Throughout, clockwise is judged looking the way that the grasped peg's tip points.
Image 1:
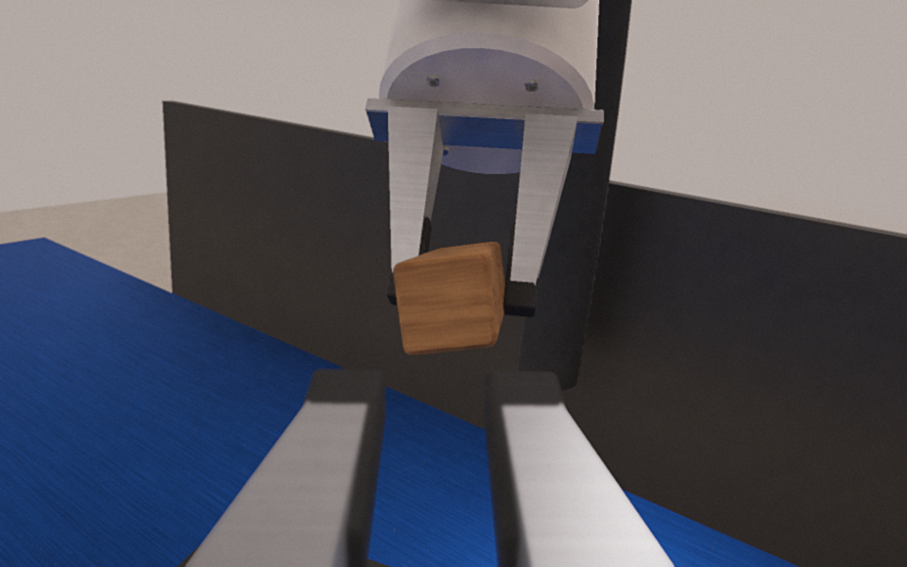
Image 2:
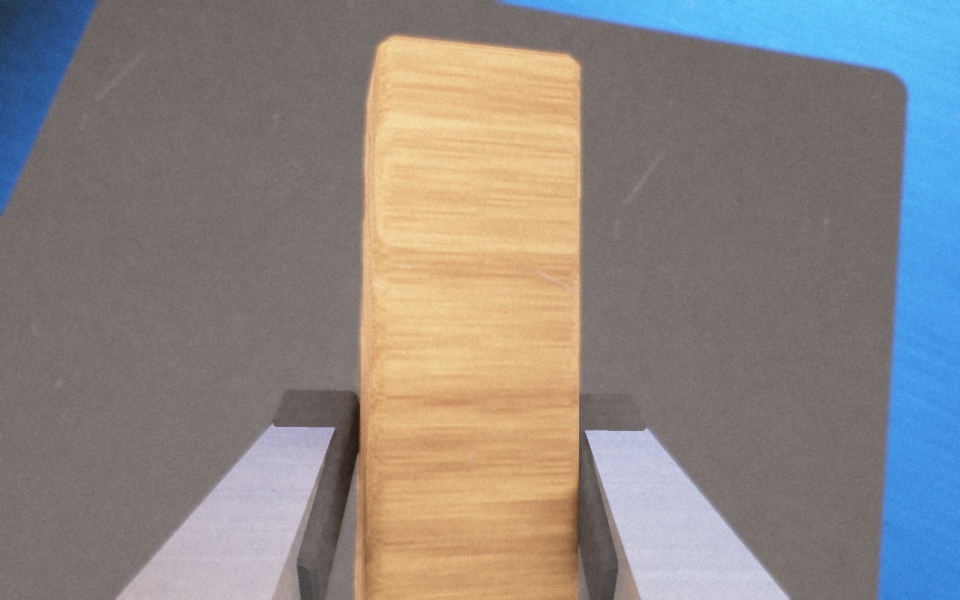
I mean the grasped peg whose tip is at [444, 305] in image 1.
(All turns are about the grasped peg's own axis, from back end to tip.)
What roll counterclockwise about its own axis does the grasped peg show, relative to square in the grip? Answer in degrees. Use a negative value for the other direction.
-12

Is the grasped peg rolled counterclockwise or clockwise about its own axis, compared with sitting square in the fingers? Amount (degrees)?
Clockwise, 12°
